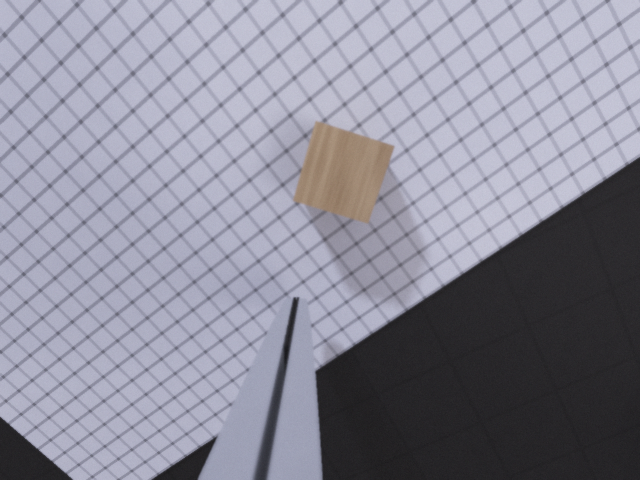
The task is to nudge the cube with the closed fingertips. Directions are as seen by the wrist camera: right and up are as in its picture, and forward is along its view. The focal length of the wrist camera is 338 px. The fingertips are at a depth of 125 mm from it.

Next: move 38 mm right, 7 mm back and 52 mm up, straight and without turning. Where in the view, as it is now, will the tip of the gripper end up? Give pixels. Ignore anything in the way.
(405, 168)

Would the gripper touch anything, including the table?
Yes

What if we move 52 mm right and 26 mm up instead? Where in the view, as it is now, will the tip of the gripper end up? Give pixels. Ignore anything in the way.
(436, 243)

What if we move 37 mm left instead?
(195, 314)

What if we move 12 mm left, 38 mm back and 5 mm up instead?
(241, 327)

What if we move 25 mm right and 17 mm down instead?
(365, 361)
